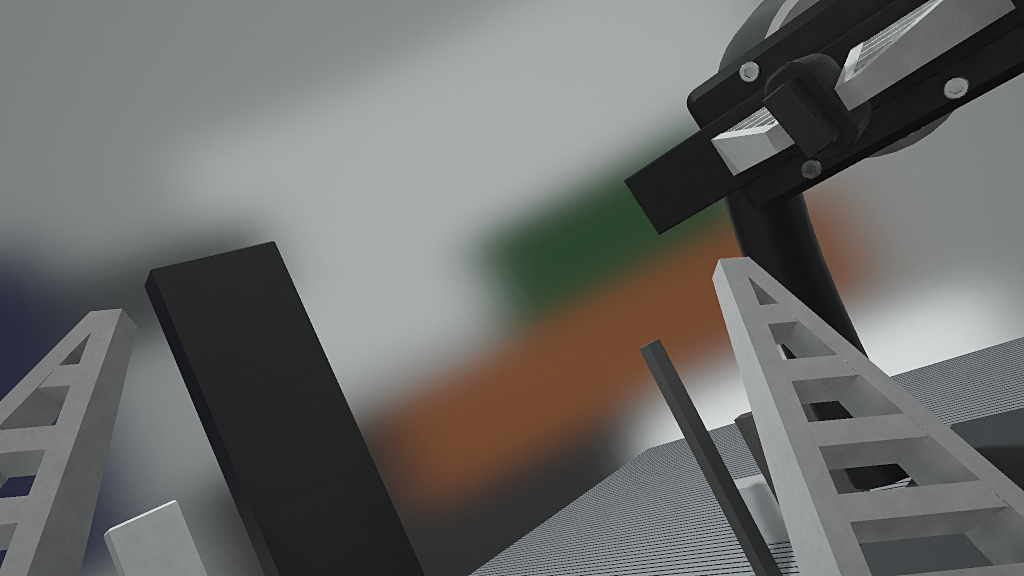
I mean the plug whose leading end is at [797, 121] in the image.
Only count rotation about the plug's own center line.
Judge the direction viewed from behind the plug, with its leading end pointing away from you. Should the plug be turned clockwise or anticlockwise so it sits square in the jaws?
Anticlockwise

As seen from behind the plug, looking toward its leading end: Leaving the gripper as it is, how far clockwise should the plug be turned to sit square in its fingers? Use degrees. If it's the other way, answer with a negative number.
-7

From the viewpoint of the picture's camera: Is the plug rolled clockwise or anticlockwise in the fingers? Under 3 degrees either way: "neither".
Anticlockwise
